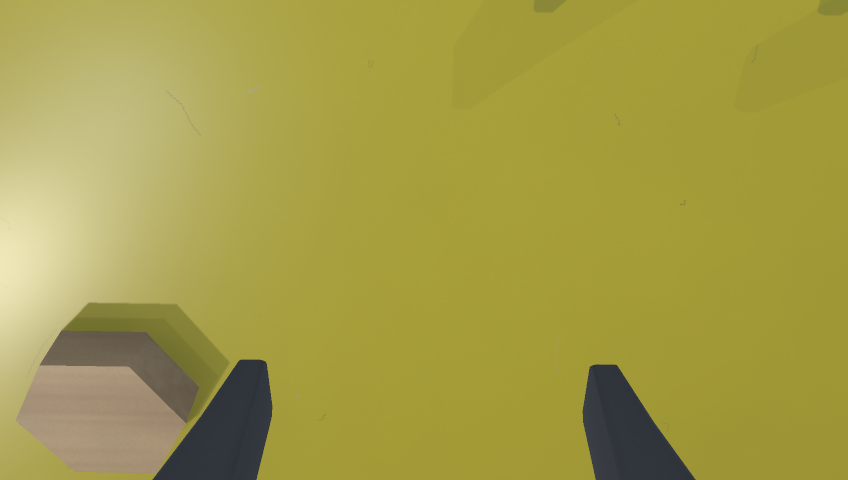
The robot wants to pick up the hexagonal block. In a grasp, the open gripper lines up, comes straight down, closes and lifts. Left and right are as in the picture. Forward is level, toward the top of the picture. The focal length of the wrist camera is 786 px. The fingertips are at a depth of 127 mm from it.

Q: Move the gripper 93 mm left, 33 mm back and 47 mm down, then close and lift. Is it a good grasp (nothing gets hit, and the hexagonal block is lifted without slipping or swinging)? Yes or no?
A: No

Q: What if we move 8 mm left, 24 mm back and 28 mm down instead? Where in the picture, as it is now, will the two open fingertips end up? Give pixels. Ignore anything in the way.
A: [269, 375] and [515, 378]

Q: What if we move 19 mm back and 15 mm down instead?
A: [292, 404] and [560, 408]

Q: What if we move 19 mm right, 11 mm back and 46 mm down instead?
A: [400, 276] and [634, 279]

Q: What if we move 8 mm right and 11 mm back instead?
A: [324, 432] and [627, 437]

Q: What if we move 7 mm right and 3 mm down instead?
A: [313, 374] and [624, 379]

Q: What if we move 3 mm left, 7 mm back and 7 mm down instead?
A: [261, 386] and [556, 391]
